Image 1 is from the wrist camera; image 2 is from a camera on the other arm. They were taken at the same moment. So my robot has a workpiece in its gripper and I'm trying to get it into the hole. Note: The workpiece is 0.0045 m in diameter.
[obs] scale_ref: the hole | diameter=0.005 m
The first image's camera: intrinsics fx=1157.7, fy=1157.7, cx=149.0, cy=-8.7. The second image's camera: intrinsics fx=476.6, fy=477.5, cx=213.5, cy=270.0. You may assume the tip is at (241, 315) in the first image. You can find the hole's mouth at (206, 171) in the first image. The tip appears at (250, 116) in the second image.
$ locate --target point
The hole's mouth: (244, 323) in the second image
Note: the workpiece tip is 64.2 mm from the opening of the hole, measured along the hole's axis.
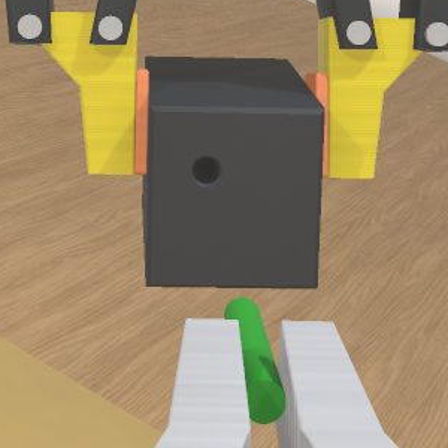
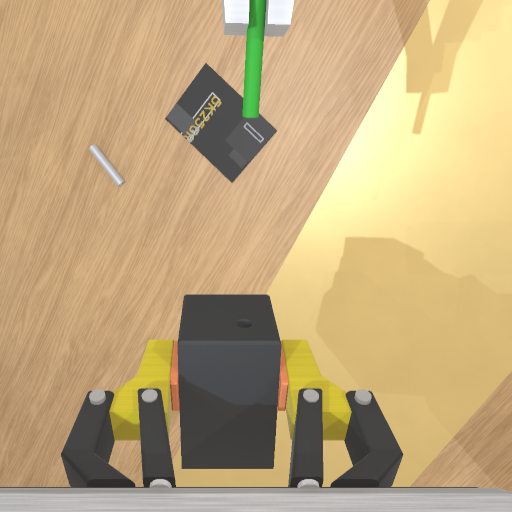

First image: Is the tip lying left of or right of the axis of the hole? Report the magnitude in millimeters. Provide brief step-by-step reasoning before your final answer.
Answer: Tip at (241, 315), hole at (206, 171)
Gap along the axis ≈ 64.2 mm
Pushed straight in, it lands at (206, 172)
Its miss has a component of 0.2 px left
Scale that way ≈ 5.55 px/mm
Offset = 0.2 / 5.55 = 0.0 mm
=> 0.0 mm

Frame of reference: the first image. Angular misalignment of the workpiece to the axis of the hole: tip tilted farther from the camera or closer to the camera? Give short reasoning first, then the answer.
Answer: If it were straight, the workpiece would be seen about 23° from end-on
It's seen about 17° from end-on
Its rear end leans 23 - 17 = 6° closer to the camera, so its tip points farther from the camera
=> farther

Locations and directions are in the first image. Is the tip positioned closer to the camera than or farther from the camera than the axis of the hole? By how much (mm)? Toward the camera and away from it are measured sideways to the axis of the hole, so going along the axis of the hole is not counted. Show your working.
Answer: The first image: tip at (241, 315), hole at (206, 171)
The second image: tip at (250, 116), hole at (244, 323)
Let g be the gap along the axis, d the offset away from the first image's camera, and s the offset to the right in the first image
s ≈ 0.0 mm
In the first image it looks 18.3 mm out along the axis: 0.28 g + 0.96 d = 18.3
In the second image it looks 56.2 mm out along the axis: 0.87 g + 0.46 d - 0.16 s = 56.2
Solving: g = 64.5 mm, d = 0.3 mm
=> 0.3 mm farther
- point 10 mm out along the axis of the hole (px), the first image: (210, 187)
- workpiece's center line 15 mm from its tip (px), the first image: (252, 355)
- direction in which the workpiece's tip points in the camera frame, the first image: [0.00, -0.02, 1.00]
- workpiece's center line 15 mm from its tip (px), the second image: (254, 56)
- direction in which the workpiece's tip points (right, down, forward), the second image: [-0.02, 0.88, 0.48]
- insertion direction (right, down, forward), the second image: [0.00, 0.92, 0.39]
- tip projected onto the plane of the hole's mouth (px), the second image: (244, 323)

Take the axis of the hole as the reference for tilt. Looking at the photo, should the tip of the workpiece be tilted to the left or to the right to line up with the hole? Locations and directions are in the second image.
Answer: To the right.

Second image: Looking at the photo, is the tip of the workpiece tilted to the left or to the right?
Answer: To the left.
